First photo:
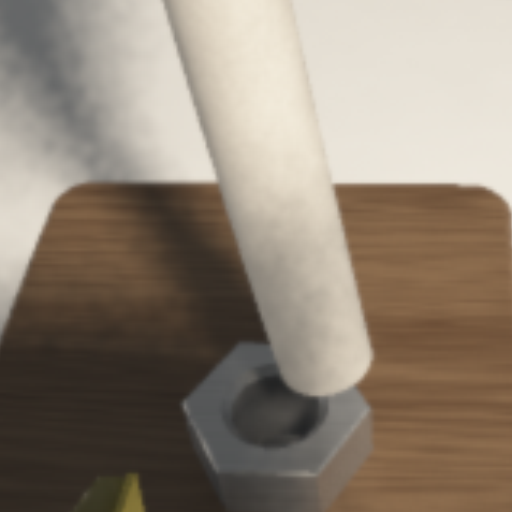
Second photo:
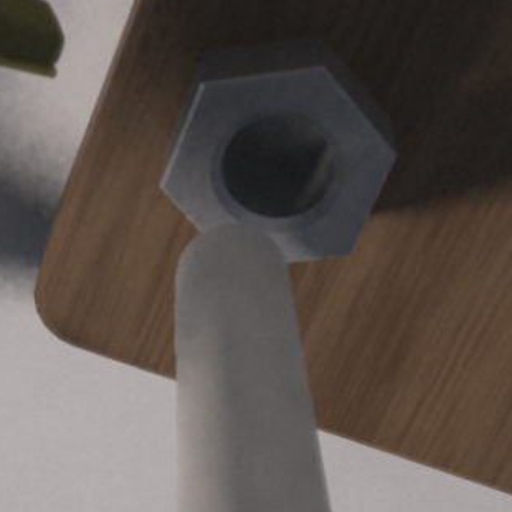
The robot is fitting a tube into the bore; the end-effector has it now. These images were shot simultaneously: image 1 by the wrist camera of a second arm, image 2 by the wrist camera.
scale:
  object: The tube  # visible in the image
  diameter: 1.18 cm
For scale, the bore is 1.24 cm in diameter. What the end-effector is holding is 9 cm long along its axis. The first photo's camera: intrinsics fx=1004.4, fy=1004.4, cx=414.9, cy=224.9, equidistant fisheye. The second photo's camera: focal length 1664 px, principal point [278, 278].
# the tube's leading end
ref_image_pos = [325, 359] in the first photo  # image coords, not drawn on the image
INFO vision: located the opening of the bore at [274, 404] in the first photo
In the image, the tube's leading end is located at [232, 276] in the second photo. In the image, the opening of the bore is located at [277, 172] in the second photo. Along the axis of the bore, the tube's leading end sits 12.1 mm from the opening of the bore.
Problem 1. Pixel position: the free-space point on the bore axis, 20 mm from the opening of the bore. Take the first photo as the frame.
[259, 304]

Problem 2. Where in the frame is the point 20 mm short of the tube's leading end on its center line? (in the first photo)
[292, 242]

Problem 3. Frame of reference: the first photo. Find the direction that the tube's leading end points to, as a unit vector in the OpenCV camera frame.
[0.12, 0.75, 0.65]

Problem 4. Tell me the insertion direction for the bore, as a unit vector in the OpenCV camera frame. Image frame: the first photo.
[-0.01, 0.74, 0.67]

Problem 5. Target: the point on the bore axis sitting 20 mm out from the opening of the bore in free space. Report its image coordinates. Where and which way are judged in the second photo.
[277, 255]

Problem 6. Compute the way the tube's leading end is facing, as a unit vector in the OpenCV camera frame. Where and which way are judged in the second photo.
[-0.06, -0.36, 0.93]

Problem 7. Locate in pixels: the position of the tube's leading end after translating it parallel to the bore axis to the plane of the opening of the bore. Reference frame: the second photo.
[235, 226]

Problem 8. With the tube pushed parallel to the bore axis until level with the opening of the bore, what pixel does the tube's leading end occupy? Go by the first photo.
[330, 417]

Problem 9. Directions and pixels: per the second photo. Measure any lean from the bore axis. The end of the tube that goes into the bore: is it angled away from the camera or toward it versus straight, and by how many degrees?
Away from the camera, 7°

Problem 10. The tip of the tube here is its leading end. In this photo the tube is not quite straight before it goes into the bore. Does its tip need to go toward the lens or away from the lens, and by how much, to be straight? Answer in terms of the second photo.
Toward the lens, 7°

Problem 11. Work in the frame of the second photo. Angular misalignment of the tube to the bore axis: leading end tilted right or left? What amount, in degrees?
3° left

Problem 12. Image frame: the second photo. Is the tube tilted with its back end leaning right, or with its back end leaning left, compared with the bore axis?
right

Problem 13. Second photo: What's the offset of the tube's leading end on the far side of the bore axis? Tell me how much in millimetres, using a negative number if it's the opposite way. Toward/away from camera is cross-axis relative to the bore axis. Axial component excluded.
6.7

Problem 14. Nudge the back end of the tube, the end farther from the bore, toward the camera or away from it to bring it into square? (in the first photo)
Toward the camera
